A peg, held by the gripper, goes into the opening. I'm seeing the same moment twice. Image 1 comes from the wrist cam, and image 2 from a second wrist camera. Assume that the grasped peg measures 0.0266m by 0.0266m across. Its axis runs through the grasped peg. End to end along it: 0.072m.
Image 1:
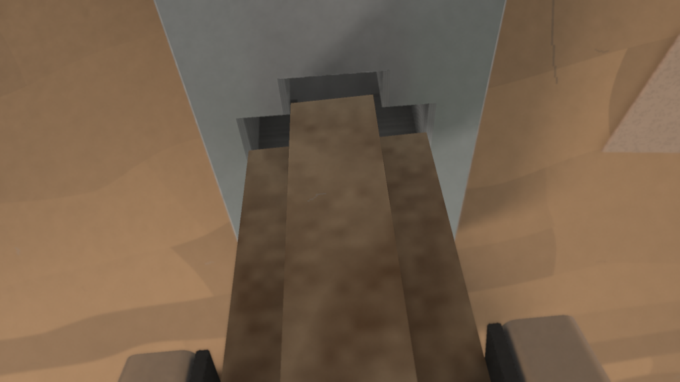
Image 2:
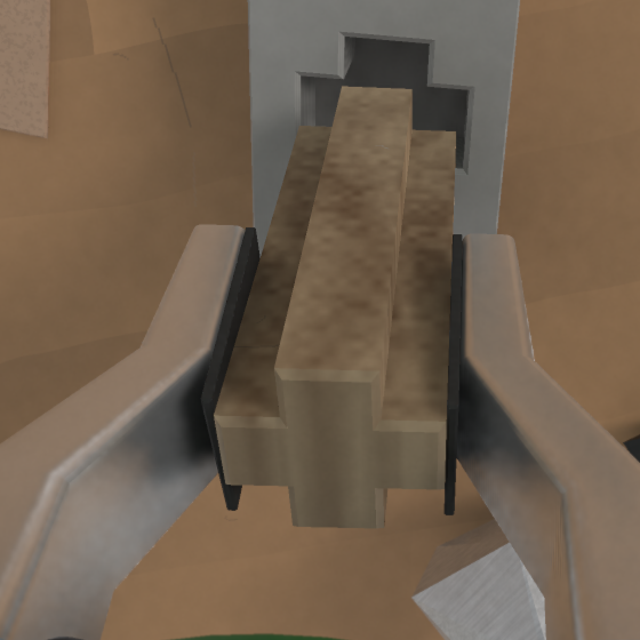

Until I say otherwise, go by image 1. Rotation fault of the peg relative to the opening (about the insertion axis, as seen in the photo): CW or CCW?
CCW
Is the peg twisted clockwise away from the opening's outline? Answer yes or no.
No
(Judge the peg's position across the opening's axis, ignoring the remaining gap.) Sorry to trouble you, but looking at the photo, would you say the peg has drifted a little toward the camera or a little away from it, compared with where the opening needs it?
toward
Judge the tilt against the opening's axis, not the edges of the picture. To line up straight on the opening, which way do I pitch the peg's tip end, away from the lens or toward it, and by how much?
Toward the lens, 11°
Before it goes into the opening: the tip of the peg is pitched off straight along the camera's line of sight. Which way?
Away from the lens
